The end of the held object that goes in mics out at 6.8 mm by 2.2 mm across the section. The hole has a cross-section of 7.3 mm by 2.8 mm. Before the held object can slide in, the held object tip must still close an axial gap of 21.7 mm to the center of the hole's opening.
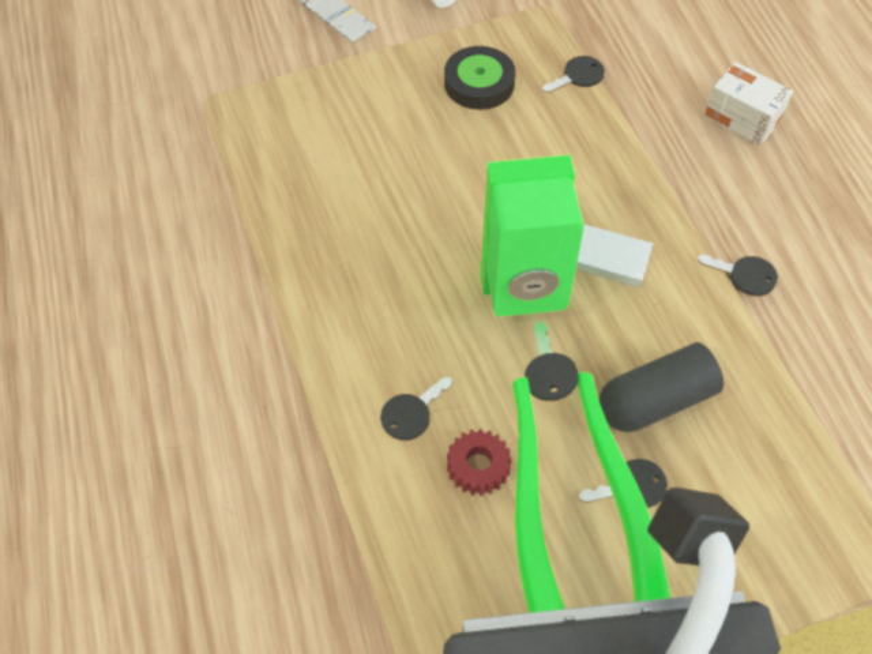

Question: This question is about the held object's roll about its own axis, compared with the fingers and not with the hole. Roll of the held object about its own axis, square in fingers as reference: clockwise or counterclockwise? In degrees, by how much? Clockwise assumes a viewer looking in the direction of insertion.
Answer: Hard to tell from this view: probably between 5° clockwise and 42° counterclockwise. I'd look again from closer, or from another side.
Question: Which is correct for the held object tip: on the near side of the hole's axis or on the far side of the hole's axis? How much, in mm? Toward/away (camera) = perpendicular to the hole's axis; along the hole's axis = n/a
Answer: far side, 3 mm
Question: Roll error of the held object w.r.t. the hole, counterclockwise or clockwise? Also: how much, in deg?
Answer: Can't tell exactly from this view: somewhere between 27° clockwise and 20° counterclockwise. I'd look again from closer, or from another side.
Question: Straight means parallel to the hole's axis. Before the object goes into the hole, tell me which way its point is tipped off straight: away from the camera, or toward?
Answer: Away
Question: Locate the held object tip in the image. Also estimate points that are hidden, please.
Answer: (540, 322)
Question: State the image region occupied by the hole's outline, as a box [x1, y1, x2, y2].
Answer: [526, 284, 540, 288]
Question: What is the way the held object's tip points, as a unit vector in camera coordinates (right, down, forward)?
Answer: [-0.11, -0.79, 0.60]
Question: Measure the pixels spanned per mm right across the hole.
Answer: 1.9
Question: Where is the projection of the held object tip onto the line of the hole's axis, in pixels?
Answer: (540, 320)
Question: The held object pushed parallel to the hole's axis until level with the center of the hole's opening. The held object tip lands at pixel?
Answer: (533, 289)
